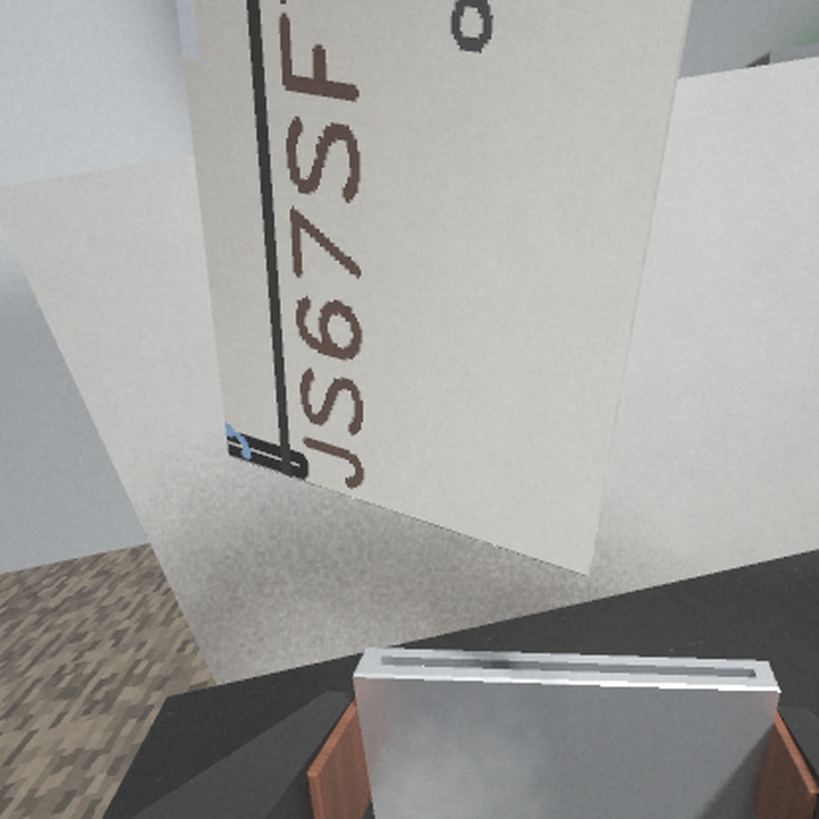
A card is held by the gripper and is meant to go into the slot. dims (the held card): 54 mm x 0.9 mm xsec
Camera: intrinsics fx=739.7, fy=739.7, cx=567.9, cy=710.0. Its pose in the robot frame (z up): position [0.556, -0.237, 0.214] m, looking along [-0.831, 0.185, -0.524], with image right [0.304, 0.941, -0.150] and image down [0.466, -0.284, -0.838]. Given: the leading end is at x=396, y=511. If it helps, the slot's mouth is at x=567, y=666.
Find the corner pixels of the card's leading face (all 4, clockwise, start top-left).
x=236, y=459, x=241, y=458, x=578, y=571, x=575, y=573

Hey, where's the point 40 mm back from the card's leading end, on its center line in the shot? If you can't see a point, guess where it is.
x=401, y=113

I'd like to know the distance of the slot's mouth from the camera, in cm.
10.9 cm

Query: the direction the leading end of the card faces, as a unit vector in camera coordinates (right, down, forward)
[-0.15, 0.81, 0.57]

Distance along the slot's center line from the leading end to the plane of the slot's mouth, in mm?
23.3 mm

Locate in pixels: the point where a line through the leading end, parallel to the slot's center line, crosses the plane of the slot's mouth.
x=412, y=668

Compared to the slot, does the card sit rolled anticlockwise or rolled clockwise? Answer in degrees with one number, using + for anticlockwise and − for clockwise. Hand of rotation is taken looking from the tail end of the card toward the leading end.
-23.8

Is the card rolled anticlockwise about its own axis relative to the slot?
no

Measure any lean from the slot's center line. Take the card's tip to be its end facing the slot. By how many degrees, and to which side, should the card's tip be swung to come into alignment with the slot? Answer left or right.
6.6 degrees, right

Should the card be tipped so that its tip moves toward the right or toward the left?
Its tip should move toward the right.

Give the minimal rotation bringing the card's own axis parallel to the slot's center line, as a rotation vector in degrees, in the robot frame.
[6, -3, 0]

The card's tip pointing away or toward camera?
away

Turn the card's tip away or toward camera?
toward

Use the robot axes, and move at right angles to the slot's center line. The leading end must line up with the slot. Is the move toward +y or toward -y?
+y

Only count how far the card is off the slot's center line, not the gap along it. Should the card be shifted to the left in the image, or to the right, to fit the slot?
It should be shifted to the right.

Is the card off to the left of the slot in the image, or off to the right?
It's off to the left.
